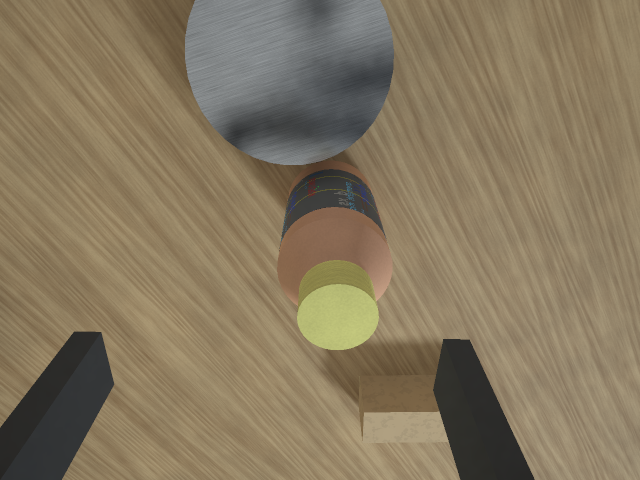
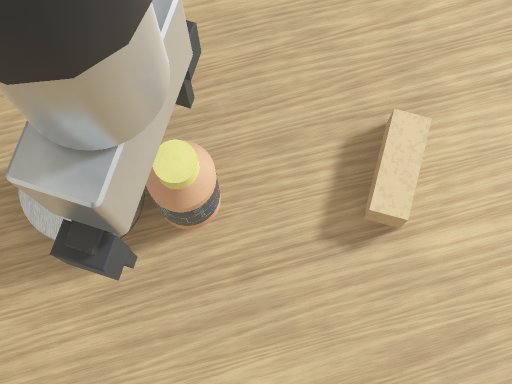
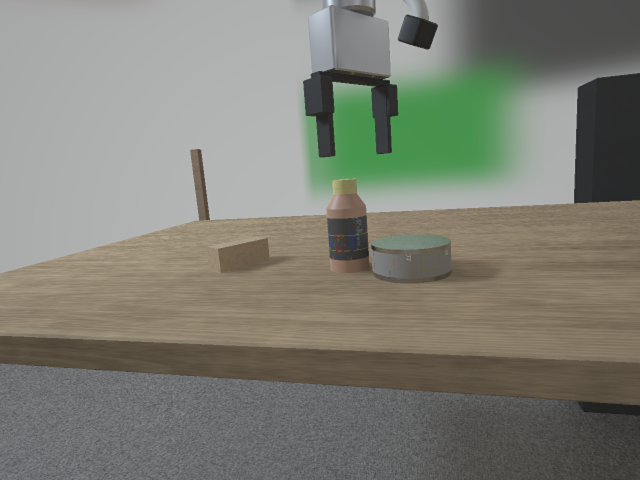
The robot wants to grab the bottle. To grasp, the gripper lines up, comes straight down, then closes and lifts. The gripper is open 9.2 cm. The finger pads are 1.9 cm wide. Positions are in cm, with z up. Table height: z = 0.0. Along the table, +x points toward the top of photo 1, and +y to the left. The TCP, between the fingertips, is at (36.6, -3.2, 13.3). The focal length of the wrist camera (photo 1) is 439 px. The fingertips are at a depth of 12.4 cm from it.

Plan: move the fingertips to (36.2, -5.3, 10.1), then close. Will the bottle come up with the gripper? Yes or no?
Yes

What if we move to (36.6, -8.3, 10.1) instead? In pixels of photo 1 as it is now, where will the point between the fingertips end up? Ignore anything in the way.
(429, 294)

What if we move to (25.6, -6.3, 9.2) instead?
(356, 476)

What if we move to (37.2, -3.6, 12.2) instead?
(287, 320)

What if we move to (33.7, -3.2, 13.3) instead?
(278, 432)

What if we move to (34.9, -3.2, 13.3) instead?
(277, 406)

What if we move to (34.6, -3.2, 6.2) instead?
(290, 284)
